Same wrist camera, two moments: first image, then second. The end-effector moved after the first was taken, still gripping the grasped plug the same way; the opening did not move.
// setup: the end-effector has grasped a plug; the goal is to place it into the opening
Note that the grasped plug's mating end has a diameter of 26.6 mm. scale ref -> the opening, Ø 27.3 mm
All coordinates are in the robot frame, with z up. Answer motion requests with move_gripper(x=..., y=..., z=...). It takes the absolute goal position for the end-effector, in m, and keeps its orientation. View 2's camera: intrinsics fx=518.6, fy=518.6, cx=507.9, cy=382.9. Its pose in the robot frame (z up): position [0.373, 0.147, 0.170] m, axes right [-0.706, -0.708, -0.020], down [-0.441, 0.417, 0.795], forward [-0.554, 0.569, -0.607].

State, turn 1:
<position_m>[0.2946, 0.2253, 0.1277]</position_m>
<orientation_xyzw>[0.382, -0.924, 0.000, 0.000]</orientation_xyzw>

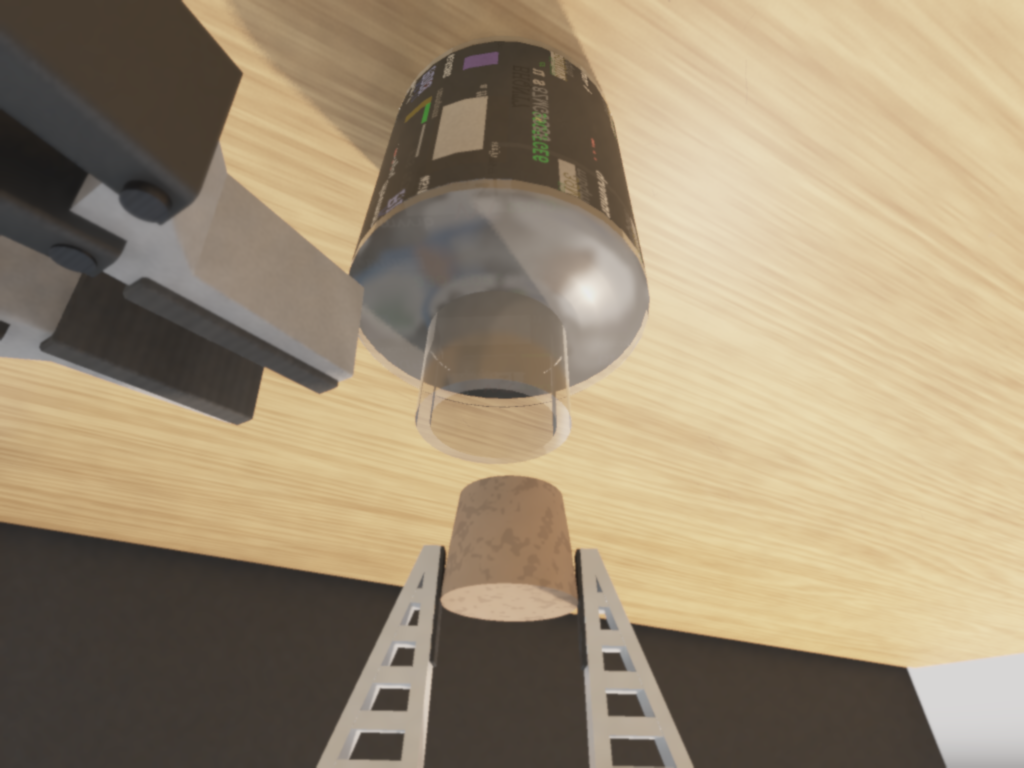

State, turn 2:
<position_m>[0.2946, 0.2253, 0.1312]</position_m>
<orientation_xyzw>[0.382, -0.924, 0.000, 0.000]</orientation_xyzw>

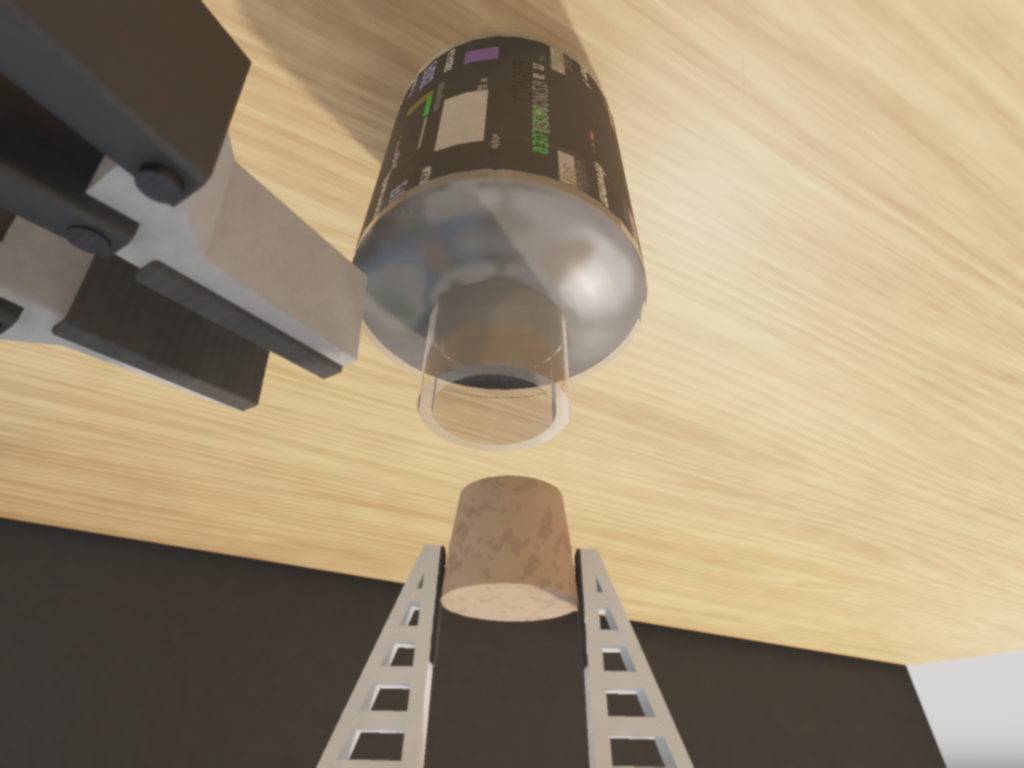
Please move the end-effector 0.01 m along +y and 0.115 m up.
move_gripper(x=0.2946, y=0.2353, z=0.2462)
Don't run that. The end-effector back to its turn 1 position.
move_gripper(x=0.2946, y=0.2253, z=0.1277)
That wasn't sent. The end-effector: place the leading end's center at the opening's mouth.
move_gripper(x=0.3104, y=0.2153, z=0.1195)
